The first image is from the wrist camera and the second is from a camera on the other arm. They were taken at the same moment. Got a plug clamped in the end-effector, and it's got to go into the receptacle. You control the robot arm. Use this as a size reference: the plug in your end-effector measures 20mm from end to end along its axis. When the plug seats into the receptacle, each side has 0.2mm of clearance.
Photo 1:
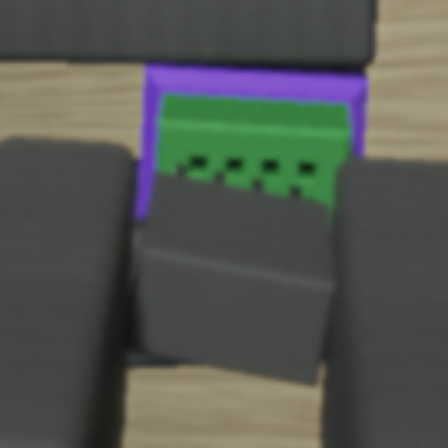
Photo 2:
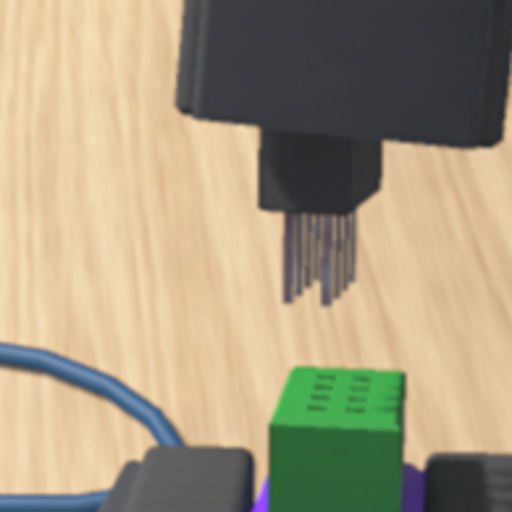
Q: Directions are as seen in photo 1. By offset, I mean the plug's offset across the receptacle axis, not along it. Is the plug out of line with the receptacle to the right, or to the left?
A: left

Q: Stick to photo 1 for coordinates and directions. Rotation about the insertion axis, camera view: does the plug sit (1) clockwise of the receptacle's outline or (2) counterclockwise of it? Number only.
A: 1

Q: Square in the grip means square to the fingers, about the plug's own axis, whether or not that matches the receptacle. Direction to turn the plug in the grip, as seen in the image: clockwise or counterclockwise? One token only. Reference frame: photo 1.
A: counterclockwise

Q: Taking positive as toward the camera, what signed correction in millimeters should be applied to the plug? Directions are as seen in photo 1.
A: -2 mm

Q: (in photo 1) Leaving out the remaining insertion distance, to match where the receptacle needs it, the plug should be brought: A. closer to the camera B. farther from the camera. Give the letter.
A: B

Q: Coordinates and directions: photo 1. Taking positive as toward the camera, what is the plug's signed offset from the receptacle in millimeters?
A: +2 mm
